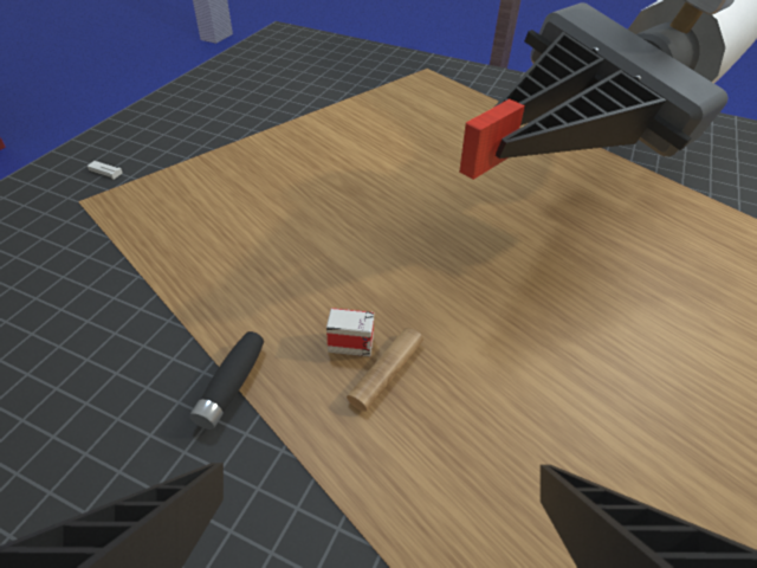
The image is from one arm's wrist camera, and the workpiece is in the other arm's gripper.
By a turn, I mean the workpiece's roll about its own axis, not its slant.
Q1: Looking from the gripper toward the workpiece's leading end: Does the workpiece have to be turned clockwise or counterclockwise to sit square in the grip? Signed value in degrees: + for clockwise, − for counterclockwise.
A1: -13
